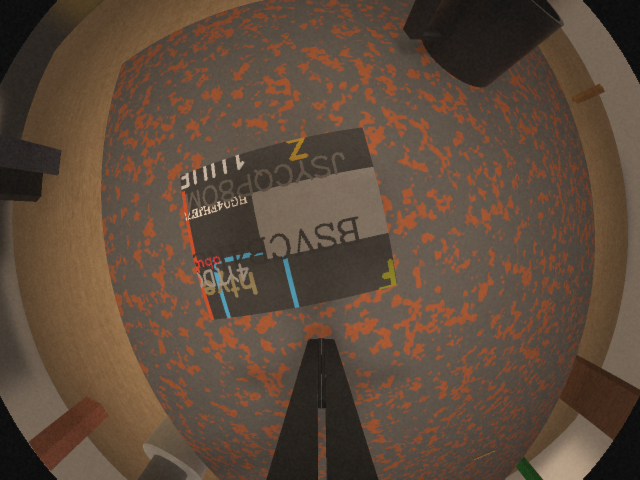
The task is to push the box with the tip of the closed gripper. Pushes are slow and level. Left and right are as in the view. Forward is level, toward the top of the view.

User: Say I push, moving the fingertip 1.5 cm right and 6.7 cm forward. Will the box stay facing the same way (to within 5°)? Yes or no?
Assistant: No

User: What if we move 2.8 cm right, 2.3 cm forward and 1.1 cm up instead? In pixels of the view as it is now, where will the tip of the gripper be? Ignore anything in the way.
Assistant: (377, 313)

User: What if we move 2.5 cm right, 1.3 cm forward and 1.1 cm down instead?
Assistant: (361, 315)
